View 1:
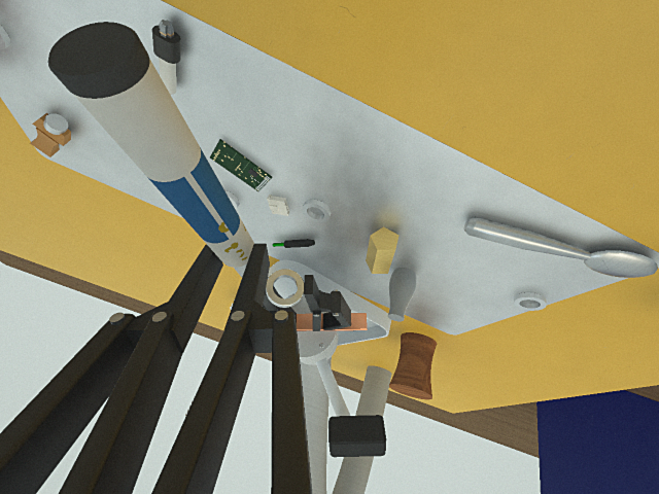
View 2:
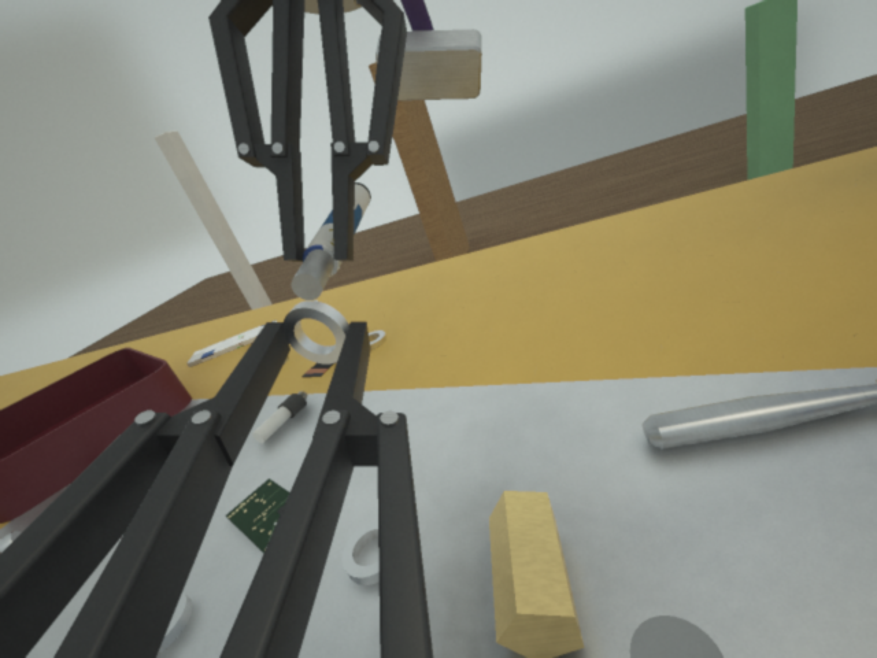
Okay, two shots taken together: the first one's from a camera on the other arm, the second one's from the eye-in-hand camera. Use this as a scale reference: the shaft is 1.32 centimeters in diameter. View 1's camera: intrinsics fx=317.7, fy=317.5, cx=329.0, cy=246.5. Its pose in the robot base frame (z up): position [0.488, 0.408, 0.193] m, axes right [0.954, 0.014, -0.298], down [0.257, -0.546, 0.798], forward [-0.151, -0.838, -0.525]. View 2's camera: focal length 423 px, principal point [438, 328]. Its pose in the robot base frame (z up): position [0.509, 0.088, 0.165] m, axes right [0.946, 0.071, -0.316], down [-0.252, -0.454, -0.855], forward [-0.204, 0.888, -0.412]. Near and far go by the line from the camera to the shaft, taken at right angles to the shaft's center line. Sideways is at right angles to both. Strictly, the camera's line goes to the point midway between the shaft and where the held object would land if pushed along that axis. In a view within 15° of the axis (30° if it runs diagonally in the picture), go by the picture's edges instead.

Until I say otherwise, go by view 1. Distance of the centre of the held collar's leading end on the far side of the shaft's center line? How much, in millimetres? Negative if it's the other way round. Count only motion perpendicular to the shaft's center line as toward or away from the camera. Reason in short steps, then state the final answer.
View 1: leading end at [285, 286], shaft at [250, 268]
View 2: leading end at [321, 329], shaft at [306, 287]
Let g be the gap along the axis, d the offset away from view 1's camera, and s the offset to the right in view 1
s ≈ 11.8 mm
In view 1 it looks 22.0 mm out along the axis: 0.44 g - 0.9 d + 0.07 s = 22.0
In view 2 it looks 11.0 mm out along the axis: 0.57 g + 0.82 d - 0.03 s = 11.0
Solving: g = 31.6 mm, d = -8.1 mm
=> -8.1
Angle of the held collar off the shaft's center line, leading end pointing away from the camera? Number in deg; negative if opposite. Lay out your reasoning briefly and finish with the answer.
Leading end at [285, 286]
10 mm back along its center line: [284, 291]
If it were straight, that would be at [287, 291]
The difference has a component of 1.7 px further from the camera
At about 1.41 px/mm, that's 1.7 / 1.41 = 1.2 mm
Its back end leans asin(1.2 / 10) = 7° that way, so its leading end points nearer to the camera
=> -7
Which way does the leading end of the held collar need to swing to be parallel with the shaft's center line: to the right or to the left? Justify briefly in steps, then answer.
Leading end at [285, 286]
10 mm back along its center line: [284, 291]
If it were straight, that would be at [287, 291]
The difference has a component of 2.5 px to the left
At about 1.52 px/mm, that's 2.5 / 1.52 = 1.6 mm
Its back end leans asin(1.6 / 10) = 9° that way, so its leading end points to the right
=> Left
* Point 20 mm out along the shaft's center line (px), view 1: [258, 280]
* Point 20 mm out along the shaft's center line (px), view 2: [292, 312]
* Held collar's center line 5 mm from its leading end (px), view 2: [314, 337]
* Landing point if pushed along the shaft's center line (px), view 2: [339, 286]
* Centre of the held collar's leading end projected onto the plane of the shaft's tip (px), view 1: [276, 268]
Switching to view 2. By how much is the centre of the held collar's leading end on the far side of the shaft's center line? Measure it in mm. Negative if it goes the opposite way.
-7.9
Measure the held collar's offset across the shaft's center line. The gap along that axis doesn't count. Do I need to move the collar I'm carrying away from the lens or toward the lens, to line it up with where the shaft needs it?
I need to move it away from the lens.
